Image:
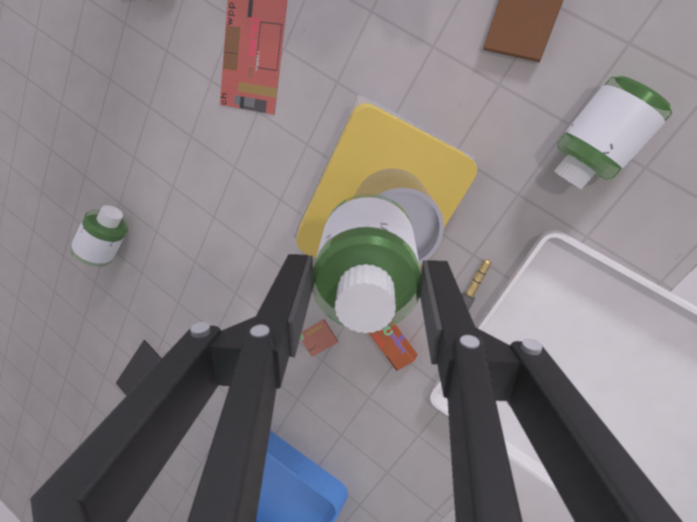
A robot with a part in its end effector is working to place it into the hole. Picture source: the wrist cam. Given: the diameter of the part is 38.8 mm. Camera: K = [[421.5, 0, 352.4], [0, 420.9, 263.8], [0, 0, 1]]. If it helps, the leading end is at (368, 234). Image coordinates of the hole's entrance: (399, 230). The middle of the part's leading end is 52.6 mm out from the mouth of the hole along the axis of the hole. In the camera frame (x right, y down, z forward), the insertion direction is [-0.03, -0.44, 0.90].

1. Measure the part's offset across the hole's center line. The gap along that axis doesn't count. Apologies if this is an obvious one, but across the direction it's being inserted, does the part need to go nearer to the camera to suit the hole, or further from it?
further
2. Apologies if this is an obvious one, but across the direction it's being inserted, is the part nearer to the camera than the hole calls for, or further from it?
nearer
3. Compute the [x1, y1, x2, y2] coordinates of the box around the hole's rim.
[360, 192, 439, 266]
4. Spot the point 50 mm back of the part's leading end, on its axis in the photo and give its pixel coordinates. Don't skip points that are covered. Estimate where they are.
(365, 294)
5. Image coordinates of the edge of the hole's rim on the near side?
(389, 194)
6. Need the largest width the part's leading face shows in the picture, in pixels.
78 px
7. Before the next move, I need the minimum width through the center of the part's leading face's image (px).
71 px
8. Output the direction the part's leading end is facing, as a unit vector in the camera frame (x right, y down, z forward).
[0.05, -0.47, 0.88]
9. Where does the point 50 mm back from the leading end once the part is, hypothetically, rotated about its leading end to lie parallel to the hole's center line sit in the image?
(378, 289)
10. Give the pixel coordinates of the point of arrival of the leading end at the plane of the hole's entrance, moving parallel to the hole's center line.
(362, 198)
